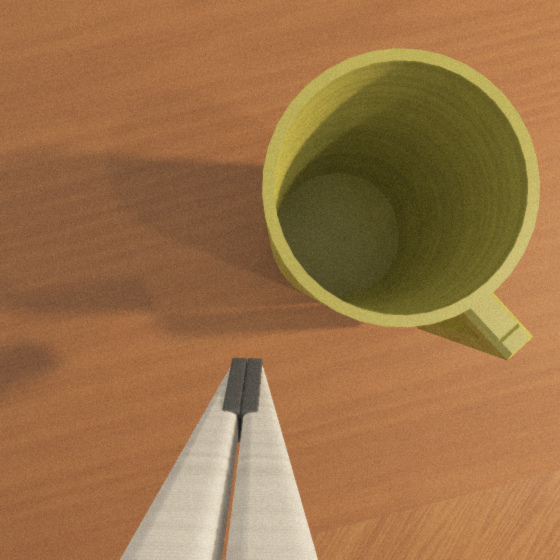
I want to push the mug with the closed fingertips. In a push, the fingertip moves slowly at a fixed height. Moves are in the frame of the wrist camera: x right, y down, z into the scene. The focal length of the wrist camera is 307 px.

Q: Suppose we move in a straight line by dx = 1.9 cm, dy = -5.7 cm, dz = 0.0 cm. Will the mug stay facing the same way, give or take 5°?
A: No.
